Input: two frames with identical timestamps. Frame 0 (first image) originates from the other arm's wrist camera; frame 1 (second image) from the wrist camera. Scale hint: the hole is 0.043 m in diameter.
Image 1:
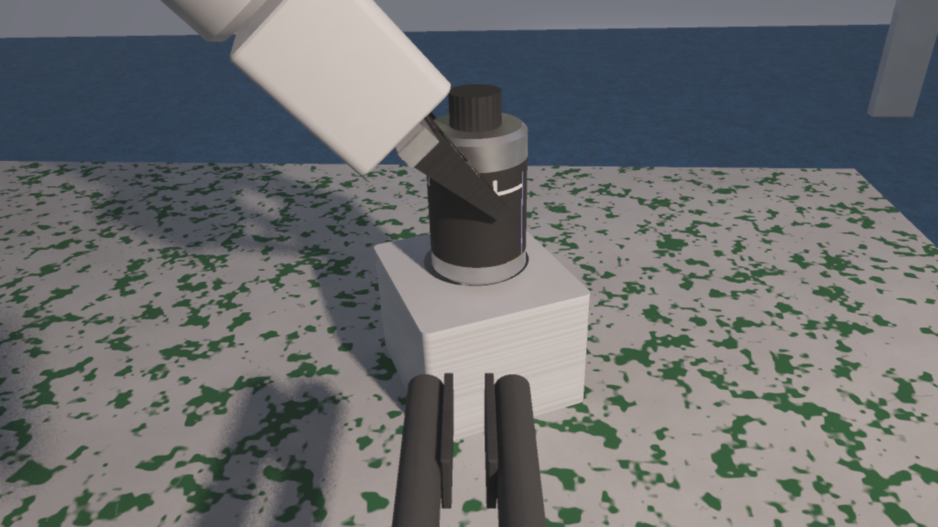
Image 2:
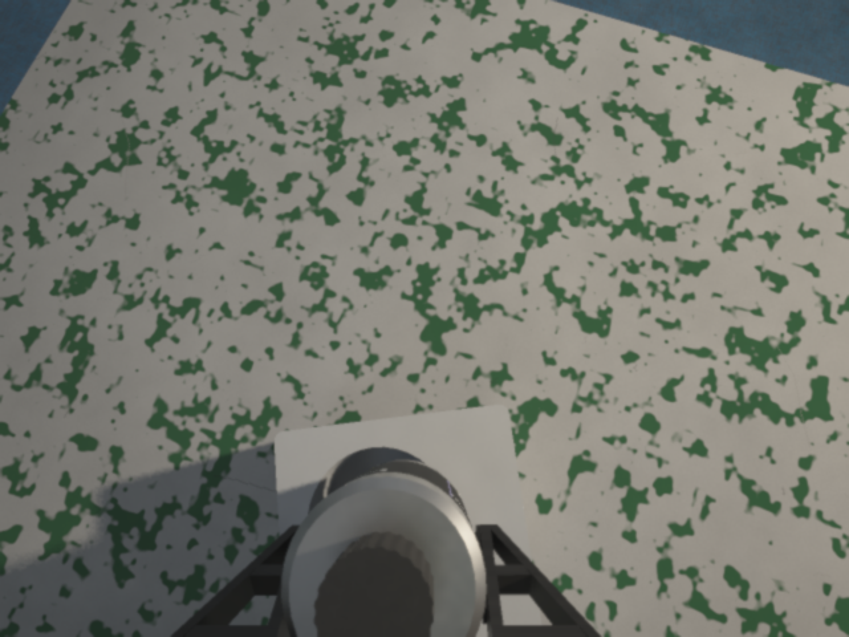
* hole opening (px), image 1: (476, 258)
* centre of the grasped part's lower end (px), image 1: (478, 263)
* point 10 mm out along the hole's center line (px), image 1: (475, 237)
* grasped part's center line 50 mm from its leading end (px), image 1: (476, 143)
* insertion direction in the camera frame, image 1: [0.04, 0.87, 0.49]
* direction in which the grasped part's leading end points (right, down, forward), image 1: [0.03, 0.87, 0.48]
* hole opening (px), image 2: (379, 522)
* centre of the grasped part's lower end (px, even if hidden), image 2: (403, 525)
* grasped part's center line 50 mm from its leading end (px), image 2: (386, 575)
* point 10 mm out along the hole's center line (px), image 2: (375, 529)
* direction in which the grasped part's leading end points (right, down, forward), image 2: [0.02, 0.22, 0.98]
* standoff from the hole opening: 2 mm
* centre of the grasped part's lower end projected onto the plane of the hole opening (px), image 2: (403, 524)
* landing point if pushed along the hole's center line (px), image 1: (479, 267)

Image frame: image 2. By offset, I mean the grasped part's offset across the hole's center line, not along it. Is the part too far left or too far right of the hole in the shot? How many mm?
Right, 7 mm

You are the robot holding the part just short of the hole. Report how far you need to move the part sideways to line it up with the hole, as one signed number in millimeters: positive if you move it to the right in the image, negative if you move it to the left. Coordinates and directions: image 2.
-7 mm

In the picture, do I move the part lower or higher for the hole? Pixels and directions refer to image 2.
Move it higher in the picture.

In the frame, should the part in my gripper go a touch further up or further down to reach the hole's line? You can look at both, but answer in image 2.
up

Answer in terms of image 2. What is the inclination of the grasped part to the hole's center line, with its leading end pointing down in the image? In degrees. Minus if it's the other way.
0

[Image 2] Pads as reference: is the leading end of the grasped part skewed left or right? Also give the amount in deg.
0°

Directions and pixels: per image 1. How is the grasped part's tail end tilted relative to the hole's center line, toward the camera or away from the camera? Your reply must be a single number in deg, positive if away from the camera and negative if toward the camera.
0
